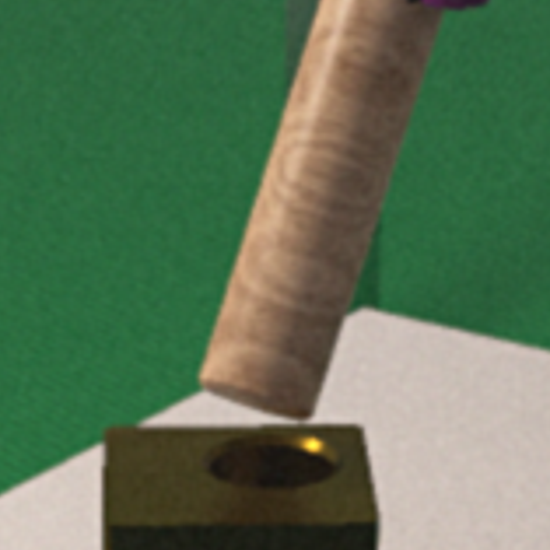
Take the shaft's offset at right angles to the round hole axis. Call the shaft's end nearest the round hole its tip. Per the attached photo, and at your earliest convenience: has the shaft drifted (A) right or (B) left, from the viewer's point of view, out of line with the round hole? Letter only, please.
B
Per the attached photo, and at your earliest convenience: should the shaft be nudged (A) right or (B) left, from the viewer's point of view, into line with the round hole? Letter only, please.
A
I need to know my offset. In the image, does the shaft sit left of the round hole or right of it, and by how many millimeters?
Left of it, 4.2 mm
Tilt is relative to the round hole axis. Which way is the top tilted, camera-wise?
Away from the camera.
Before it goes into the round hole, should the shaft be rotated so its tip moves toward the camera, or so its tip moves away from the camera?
It should be rotated so its tip moves away from the camera.
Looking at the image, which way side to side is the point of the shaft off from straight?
Left
